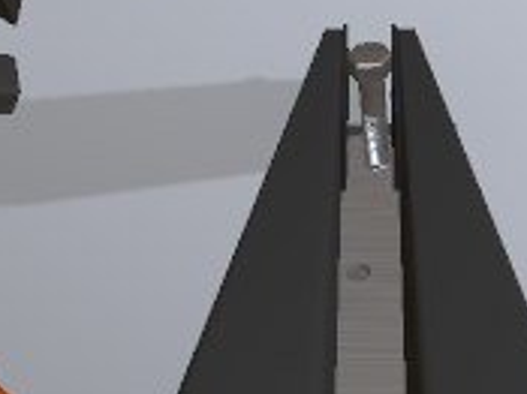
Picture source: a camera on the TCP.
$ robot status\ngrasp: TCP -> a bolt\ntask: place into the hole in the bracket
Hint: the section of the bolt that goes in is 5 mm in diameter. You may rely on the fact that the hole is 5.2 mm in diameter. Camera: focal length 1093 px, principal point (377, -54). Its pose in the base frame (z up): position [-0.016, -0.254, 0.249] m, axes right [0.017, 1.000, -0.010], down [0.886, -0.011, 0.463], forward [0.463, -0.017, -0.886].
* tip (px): (378, 162)
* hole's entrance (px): (358, 272)
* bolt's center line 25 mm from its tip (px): (369, 52)
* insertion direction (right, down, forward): [0.03, 0.89, 0.46]
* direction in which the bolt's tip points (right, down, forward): [0.07, 0.88, 0.46]
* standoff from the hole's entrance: 30.6 mm
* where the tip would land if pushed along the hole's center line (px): (382, 280)
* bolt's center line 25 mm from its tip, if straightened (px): (374, 52)
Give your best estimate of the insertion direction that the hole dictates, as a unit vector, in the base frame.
[1.00, 0.01, 0.00]
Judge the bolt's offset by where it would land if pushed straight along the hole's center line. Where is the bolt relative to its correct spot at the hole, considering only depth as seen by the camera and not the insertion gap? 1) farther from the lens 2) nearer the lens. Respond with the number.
2
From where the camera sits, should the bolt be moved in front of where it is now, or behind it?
behind
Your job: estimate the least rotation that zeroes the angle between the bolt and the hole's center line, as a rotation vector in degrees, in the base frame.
[0, 0, -2]
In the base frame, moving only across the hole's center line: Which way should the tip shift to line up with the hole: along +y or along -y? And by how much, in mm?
-y, 4.9 mm
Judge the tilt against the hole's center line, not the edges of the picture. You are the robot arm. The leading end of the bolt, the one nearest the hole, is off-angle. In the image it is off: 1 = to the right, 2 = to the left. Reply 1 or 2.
1
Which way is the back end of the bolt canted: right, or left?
It's canted left.
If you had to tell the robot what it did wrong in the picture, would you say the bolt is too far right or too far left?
I'd say it's too far right.
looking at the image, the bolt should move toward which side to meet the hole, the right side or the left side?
the left side
